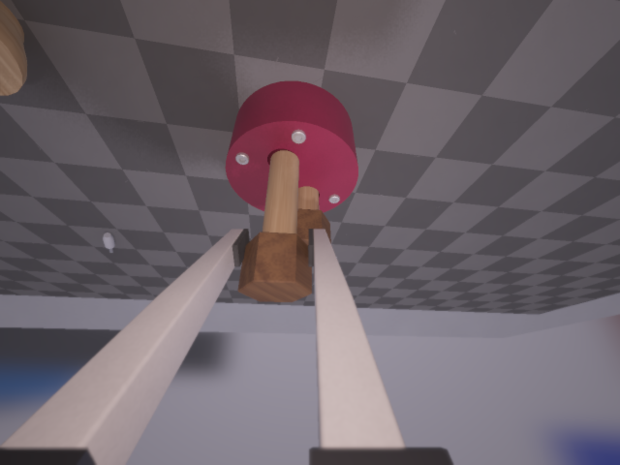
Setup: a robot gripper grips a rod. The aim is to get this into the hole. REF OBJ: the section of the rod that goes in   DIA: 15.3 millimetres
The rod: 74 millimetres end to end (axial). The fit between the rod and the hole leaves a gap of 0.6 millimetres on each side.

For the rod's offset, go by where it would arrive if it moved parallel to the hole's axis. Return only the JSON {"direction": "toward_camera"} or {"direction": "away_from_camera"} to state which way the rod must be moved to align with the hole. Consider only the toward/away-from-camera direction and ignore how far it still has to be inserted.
{"direction": "away_from_camera"}
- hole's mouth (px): (282, 160)
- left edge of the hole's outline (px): (267, 159)
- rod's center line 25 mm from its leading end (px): (282, 194)
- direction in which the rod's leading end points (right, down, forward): [0.00, -0.85, 0.52]
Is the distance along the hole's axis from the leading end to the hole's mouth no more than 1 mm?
yes
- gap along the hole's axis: 0.2 mm
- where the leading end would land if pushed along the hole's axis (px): (285, 159)
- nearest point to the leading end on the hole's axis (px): (282, 161)
